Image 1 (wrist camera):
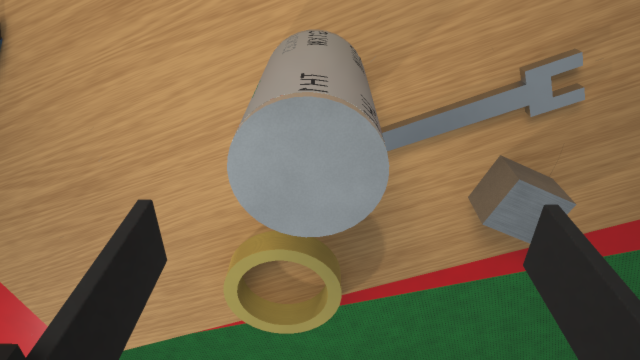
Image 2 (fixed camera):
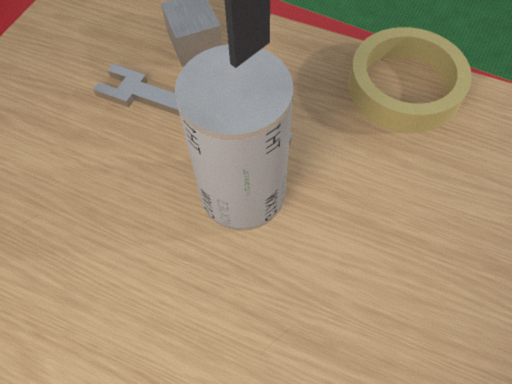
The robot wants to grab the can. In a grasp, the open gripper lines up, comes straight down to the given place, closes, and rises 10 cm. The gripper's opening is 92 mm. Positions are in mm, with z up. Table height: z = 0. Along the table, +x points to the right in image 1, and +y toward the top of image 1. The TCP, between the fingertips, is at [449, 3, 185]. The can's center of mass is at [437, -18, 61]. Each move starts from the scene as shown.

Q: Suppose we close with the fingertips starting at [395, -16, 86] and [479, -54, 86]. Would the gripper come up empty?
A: No.

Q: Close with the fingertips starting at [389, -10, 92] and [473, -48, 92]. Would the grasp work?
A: Yes.

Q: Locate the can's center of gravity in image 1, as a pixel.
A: [312, 116]

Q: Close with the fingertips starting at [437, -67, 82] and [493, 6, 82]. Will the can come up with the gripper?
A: No.

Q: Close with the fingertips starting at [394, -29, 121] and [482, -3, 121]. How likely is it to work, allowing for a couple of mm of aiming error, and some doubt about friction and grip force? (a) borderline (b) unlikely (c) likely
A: a

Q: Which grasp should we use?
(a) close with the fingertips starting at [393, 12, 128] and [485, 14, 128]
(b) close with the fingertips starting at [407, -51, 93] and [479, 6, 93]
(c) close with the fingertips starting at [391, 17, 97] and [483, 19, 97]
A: (b)

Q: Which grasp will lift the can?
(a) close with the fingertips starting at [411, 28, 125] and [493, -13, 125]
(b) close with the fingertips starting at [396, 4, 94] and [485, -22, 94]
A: (b)

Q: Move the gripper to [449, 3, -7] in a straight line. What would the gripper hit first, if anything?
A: The can

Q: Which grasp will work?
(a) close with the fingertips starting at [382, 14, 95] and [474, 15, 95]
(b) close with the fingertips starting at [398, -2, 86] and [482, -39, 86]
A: (b)

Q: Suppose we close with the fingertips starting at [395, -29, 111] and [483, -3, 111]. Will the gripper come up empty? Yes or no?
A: No
